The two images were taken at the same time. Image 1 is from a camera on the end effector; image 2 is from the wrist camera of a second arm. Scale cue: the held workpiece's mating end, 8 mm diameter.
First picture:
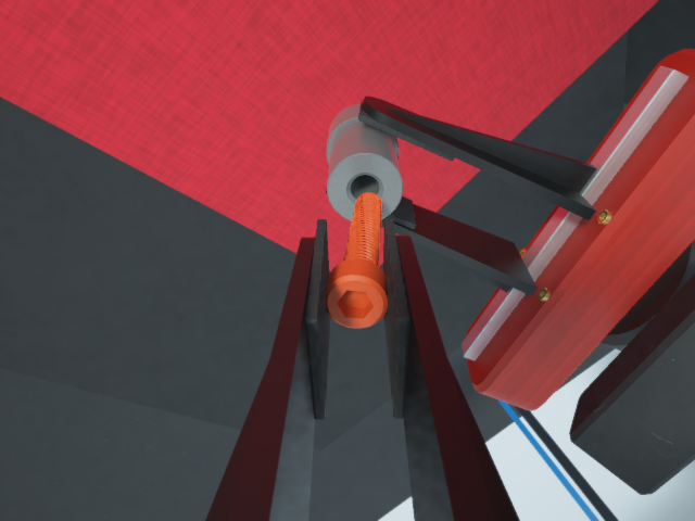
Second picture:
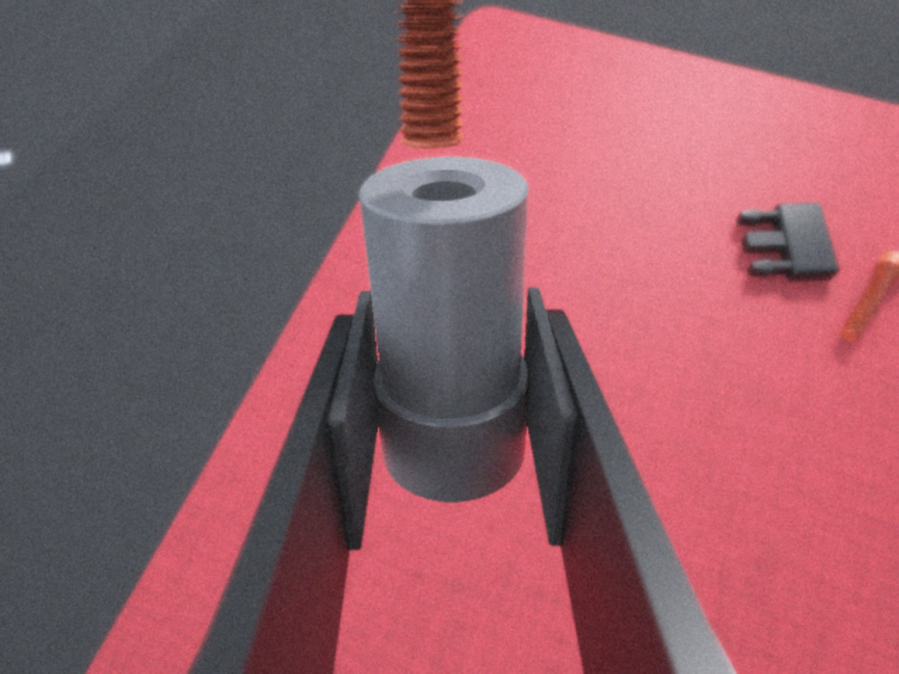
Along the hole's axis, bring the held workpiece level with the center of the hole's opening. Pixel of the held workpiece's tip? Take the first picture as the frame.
(368, 195)
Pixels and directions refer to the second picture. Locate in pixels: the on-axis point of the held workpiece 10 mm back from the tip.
(430, 54)
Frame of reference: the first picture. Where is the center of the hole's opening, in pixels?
(364, 190)
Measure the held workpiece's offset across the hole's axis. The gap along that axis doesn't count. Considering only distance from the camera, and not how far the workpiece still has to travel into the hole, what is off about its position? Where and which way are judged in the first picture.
It is too far from the camera
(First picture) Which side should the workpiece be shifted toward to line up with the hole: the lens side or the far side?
the lens side
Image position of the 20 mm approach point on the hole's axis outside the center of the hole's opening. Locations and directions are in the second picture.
(437, 16)
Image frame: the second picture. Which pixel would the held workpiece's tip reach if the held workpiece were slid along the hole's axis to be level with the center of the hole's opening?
(434, 189)
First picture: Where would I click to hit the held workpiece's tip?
(369, 204)
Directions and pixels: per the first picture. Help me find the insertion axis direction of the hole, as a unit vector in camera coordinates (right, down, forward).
[0.00, -0.53, 0.85]
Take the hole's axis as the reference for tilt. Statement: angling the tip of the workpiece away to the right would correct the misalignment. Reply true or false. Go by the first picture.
false
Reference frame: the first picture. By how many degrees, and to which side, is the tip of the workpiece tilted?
5° to the right
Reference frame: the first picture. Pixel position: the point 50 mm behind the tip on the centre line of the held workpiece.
(355, 301)
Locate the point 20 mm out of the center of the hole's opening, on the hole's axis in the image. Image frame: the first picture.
(367, 221)
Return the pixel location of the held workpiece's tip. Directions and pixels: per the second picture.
(431, 142)
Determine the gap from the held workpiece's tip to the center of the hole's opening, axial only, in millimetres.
6 mm
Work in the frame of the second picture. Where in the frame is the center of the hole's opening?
(443, 184)
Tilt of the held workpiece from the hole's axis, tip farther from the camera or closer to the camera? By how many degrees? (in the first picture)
Farther, 4°
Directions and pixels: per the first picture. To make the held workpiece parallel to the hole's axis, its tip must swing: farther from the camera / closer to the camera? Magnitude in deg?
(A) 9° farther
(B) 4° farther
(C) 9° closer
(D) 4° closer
D
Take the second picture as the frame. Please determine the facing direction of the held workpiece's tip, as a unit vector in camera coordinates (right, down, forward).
[0.01, 0.87, 0.49]
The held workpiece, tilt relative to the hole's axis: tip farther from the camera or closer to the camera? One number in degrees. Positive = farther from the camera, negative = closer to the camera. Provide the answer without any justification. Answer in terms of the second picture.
-6
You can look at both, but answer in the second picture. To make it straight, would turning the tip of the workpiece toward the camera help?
No
